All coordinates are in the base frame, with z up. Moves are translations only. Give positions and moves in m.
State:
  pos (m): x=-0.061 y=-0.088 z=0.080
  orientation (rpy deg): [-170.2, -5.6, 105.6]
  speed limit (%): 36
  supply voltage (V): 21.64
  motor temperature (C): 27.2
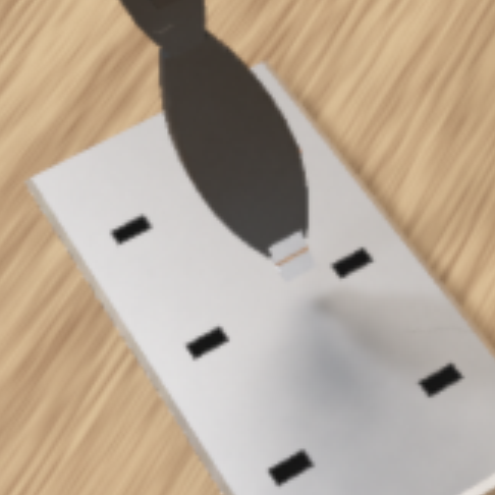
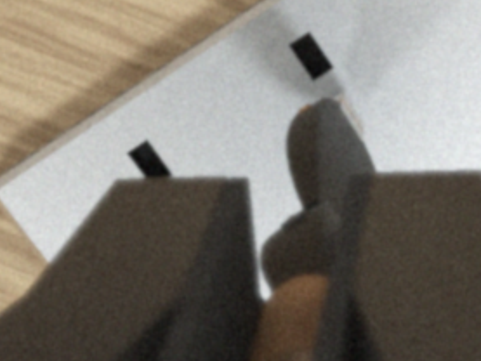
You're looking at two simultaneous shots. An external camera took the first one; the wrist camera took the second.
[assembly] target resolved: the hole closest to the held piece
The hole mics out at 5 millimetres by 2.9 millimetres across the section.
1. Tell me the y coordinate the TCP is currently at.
-0.088 m

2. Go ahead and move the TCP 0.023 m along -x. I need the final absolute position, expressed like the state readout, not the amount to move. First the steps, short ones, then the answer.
Now at x=-0.061 y=-0.088 z=0.080
Move by x=-0.023 y=0.000 z=0.000
x: -0.061 - 0.023 = -0.084
y: -0.088 + 0.000 = -0.088
z: 0.080 + 0.000 = 0.080
So: x=-0.084 y=-0.088 z=0.080
